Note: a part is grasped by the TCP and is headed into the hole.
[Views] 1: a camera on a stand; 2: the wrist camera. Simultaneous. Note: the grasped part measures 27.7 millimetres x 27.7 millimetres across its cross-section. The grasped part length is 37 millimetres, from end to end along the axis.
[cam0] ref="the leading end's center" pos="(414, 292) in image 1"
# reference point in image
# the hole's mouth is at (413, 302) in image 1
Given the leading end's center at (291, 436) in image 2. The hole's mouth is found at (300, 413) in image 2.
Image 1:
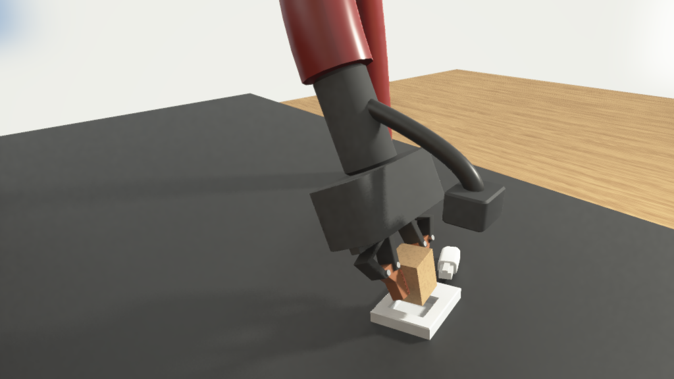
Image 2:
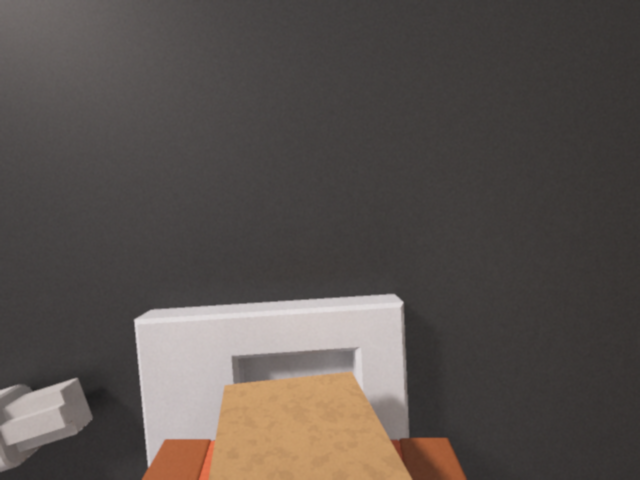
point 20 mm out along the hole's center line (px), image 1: (413, 281)
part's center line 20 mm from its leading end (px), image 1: (411, 272)
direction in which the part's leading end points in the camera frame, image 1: [0.19, 0.88, 0.44]
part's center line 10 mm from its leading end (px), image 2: (296, 470)
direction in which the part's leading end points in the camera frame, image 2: [-0.18, -0.11, 0.98]
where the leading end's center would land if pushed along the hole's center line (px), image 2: (293, 413)
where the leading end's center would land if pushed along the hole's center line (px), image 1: (414, 301)
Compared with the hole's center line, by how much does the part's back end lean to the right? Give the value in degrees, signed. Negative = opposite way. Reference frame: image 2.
9
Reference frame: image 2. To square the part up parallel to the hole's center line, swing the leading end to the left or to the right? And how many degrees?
9 deg right
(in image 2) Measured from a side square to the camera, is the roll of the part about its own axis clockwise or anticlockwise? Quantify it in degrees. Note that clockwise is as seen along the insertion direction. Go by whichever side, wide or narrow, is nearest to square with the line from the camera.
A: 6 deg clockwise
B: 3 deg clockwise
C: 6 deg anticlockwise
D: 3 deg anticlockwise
A
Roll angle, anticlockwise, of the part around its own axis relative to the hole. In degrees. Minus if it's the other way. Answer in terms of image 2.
-2
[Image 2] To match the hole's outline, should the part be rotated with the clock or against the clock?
against
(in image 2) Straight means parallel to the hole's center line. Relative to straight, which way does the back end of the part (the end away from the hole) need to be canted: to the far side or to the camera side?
Camera side
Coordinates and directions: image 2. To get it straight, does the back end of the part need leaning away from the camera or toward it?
Toward the camera
